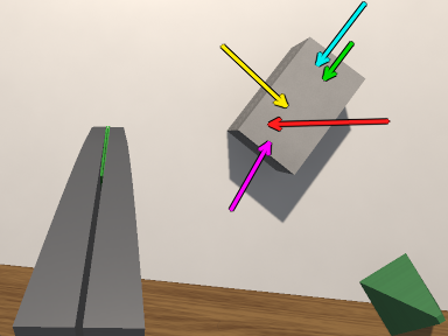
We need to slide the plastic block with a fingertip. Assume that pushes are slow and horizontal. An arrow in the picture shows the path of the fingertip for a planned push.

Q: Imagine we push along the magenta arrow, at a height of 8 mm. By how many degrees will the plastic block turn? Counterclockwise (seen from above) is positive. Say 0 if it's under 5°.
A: 0
